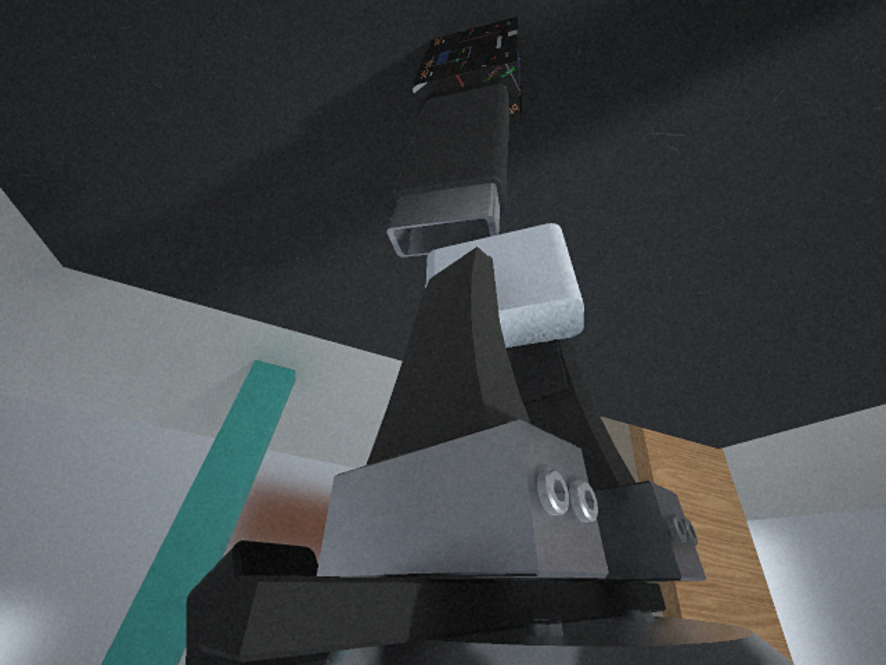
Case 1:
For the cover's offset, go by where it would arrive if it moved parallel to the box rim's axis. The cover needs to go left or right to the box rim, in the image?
Left

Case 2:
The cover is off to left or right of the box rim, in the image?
Right

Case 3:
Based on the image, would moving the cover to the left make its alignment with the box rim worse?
No

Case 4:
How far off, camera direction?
4 mm too close to the camera.

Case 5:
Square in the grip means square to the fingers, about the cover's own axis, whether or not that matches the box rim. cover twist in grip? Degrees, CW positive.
+27°

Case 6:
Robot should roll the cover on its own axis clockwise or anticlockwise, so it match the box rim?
clockwise

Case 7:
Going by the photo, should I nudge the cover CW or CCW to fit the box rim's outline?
Nudge it 3° CW.

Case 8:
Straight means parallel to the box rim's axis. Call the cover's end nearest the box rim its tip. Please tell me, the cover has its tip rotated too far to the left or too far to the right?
Too far to the left.

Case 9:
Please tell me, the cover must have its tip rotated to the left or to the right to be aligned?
To the right.
